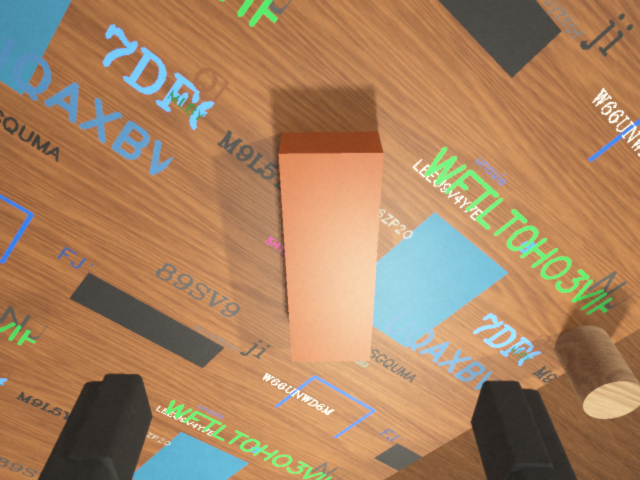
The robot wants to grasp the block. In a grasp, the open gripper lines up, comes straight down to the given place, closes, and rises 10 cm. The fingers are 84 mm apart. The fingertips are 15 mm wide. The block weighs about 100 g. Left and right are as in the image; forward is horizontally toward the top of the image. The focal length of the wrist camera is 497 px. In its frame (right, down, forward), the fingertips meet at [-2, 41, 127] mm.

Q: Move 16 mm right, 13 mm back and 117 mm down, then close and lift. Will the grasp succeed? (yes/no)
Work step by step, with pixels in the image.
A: Open fingertips: [261, 206] and [441, 209]
Their height above the table: 6 mm
Way in: clear.
The fingers overlap it by 16 mm from their tips.
Width at the pads: 42 mm
Once gripped, the pads press on it head-on.
Weight: about 100 g
Center of mass: [330, 258], 26 mm horizontally from the middle of where it's gripped
The pads can hold that.
Answer: yes
